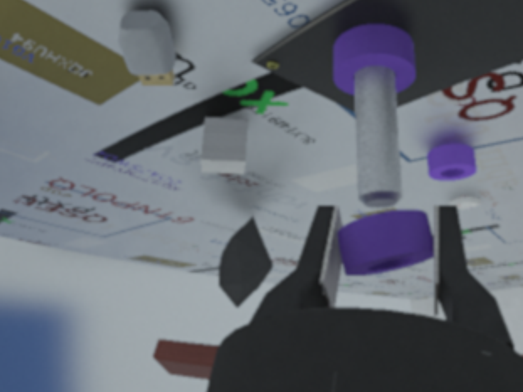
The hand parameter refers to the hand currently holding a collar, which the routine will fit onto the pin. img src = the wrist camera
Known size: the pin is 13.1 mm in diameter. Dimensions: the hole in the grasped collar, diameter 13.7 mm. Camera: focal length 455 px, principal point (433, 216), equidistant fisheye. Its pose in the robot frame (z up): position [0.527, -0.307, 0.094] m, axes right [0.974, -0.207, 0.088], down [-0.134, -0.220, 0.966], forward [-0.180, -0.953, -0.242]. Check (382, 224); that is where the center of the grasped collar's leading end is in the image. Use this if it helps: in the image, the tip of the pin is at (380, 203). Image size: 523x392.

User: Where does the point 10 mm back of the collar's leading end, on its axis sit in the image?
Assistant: (389, 258)

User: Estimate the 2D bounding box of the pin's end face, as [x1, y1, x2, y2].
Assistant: [364, 198, 397, 208]

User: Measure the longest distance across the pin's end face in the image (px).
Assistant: 32 px

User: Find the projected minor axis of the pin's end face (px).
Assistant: 9 px

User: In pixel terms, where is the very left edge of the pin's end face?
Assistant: (364, 204)

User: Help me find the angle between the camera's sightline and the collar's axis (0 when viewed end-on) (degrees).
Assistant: 76°

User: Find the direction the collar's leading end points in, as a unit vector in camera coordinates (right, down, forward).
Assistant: [-0.24, -0.94, 0.23]

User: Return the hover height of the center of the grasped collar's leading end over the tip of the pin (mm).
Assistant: 6.3 mm

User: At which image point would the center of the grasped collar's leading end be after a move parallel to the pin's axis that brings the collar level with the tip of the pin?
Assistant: (380, 203)

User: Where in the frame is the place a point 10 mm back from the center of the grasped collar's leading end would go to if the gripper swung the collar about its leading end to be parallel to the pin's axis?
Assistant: (384, 259)

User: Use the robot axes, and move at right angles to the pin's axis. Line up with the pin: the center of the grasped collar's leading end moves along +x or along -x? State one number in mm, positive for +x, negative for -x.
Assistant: 0.0

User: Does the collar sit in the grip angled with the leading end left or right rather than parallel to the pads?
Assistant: left

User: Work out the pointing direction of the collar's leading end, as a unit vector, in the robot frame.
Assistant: [-0.15, 0.03, -0.99]

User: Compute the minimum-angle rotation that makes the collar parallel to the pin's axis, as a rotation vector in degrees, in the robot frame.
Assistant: [-2, -8, 0]

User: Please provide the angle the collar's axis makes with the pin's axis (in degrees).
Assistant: 9°
